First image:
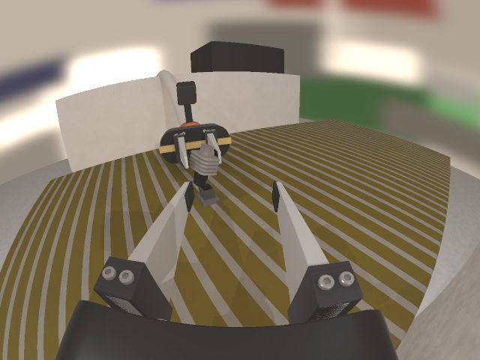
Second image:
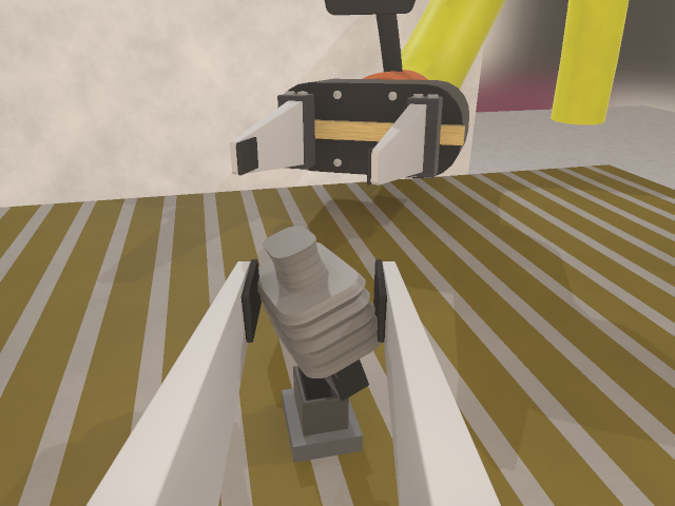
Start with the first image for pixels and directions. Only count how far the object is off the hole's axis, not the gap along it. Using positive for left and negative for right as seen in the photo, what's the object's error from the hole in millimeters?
+8 mm

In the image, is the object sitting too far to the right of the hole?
No

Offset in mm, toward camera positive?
-3 mm

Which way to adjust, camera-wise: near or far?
Near.

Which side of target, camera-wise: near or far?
Far.

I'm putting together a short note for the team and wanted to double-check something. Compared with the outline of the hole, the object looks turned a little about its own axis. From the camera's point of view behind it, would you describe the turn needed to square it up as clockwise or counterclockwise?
Clockwise

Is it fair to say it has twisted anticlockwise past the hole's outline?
Yes

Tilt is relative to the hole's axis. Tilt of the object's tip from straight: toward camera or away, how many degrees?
Toward, 4.2°

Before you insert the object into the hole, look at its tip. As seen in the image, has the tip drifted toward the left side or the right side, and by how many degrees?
The left side, 17.9 degrees

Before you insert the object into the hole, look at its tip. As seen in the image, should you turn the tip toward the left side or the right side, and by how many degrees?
The right side, 17.9 degrees

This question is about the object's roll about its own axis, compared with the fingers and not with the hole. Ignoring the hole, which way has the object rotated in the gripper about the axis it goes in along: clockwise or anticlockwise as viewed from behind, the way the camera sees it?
anticlockwise
